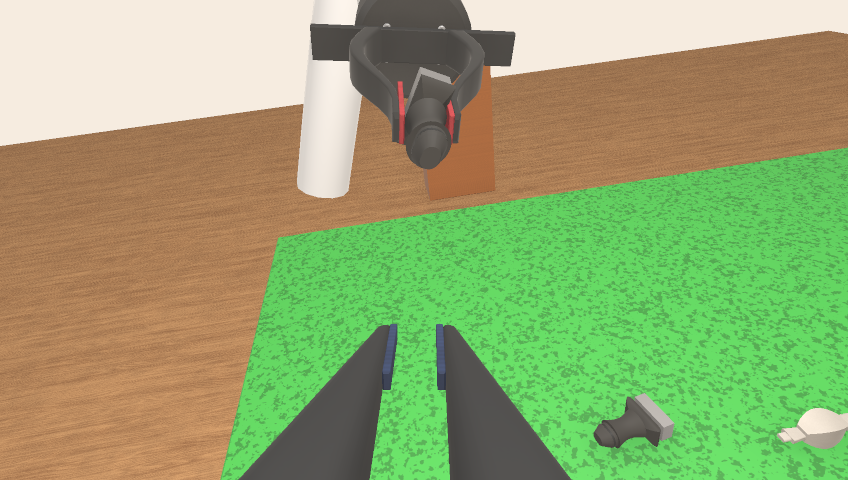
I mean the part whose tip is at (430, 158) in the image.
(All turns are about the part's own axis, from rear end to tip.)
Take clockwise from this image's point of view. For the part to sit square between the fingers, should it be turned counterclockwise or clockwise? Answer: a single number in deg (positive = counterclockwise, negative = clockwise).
+17
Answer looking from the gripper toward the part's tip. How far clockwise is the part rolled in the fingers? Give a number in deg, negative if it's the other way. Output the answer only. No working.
-17
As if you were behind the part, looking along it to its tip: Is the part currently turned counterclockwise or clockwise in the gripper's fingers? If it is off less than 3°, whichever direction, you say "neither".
counterclockwise
